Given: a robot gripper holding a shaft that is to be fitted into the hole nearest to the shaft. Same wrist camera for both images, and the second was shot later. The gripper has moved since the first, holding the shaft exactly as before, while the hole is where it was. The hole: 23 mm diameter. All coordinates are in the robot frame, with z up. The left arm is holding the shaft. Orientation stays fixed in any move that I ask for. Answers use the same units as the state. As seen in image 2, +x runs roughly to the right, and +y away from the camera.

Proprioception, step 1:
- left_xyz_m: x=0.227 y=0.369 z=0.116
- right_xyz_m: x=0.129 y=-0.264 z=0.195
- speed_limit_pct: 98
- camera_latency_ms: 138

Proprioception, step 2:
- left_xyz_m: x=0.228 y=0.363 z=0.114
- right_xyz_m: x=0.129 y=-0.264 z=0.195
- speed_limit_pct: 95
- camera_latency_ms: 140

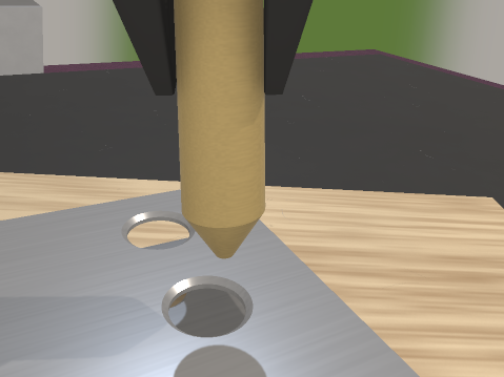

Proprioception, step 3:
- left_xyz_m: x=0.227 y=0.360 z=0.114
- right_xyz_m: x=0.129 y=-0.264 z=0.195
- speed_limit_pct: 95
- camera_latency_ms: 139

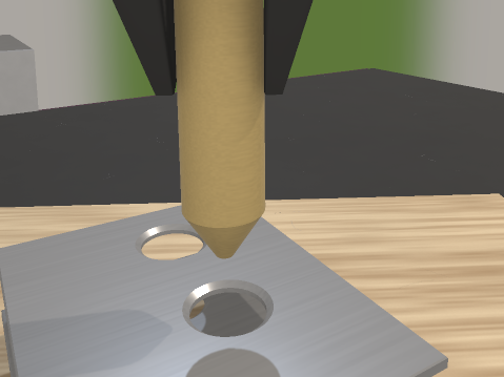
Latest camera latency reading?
139 ms
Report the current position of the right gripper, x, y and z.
x=0.129 y=-0.264 z=0.195
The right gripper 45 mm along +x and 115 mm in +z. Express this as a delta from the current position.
x=0.045 y=0.000 z=0.115
